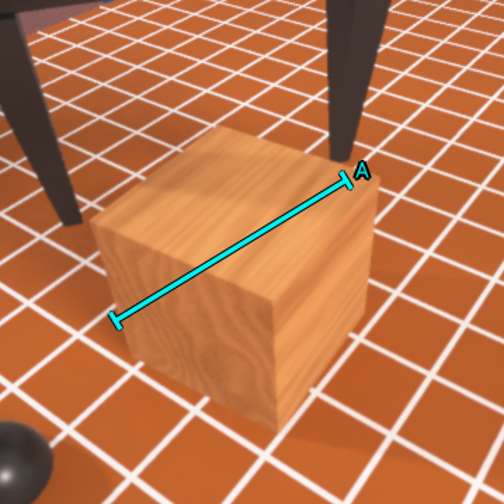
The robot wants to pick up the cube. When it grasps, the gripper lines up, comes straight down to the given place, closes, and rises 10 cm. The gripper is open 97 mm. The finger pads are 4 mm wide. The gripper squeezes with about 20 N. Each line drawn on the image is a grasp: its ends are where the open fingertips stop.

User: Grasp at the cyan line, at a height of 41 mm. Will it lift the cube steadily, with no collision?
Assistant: Yes.
